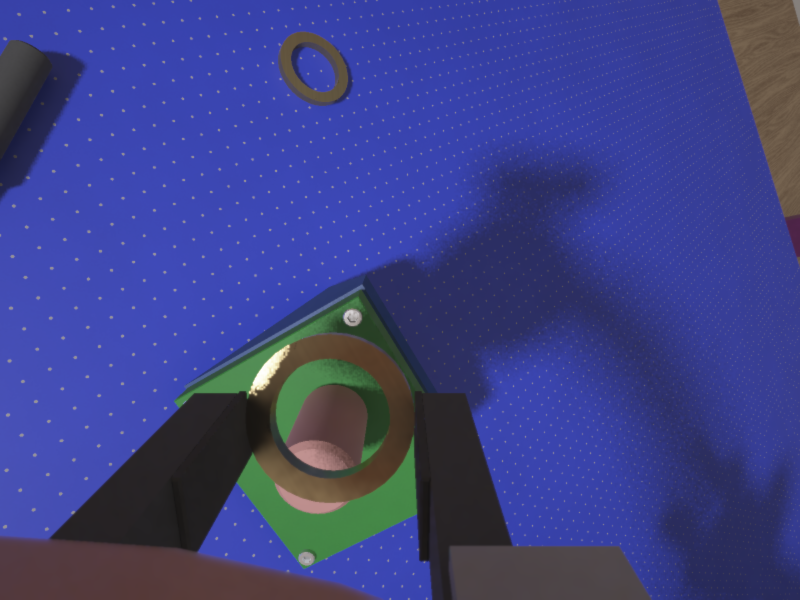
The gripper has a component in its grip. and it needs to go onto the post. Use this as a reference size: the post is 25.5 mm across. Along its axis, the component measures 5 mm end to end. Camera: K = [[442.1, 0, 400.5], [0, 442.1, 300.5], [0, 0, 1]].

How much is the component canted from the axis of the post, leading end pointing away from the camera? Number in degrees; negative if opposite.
13
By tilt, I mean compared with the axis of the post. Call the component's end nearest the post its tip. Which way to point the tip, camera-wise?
Toward the camera.
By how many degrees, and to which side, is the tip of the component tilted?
4° to the right
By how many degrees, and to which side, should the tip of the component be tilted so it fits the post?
4° to the left
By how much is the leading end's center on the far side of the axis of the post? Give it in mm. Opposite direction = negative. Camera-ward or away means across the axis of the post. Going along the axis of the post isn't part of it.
-36.9
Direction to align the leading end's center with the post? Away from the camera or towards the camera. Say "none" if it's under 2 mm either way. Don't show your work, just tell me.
away
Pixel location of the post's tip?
[314, 481]
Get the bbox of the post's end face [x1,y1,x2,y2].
[278, 449, 351, 512]
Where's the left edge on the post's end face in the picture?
[279, 472]
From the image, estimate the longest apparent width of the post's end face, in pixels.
74
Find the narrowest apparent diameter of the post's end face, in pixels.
63
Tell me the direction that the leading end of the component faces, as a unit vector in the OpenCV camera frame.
[0.00, -0.01, 1.00]
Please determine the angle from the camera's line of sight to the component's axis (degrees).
17
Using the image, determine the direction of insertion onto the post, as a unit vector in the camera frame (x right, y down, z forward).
[0.00, -0.25, 0.97]
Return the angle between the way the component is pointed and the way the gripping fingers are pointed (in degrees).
14
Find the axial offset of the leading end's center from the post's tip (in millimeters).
23.5
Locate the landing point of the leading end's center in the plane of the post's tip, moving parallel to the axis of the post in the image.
[345, 371]
